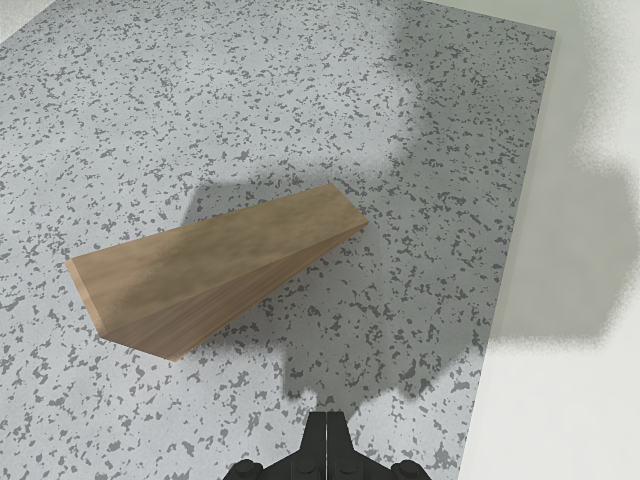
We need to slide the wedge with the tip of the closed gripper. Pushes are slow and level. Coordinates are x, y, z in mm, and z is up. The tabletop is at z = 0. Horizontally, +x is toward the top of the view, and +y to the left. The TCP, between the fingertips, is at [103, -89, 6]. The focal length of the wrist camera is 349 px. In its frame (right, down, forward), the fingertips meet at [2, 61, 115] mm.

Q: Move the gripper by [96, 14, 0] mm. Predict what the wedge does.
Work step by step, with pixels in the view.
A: The push goes from [326, 425] to [293, 185].
In the view, it goes mostly up.
The center of mass is at [223, 269]. Projected to the push's height, it's at [230, 278].
The push's line passes right of the center of mass.
Pushing up, right of the center of mass, turns it counterclockwise.
Answer: It slides, and turns counterclockwise by about 40° (seen from above).

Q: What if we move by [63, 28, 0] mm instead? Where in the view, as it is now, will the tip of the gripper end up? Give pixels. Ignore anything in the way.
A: [257, 252]
